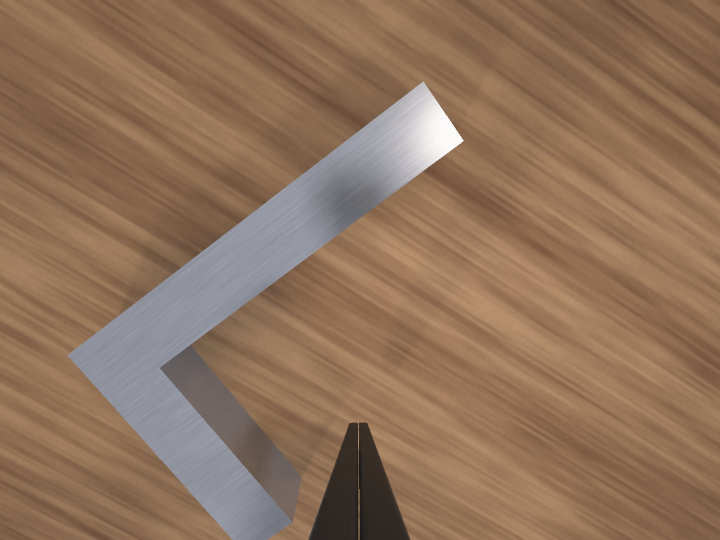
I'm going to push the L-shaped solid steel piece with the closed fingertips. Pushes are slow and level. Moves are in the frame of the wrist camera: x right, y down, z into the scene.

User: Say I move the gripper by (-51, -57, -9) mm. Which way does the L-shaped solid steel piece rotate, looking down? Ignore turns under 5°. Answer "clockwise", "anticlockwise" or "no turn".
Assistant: no turn
